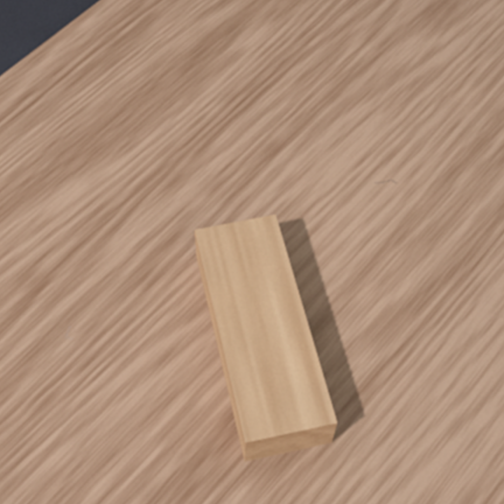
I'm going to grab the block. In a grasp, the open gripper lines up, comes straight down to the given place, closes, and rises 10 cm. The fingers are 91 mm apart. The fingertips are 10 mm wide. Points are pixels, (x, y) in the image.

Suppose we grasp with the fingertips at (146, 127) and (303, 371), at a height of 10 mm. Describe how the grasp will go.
A finger hits the block on the way in.
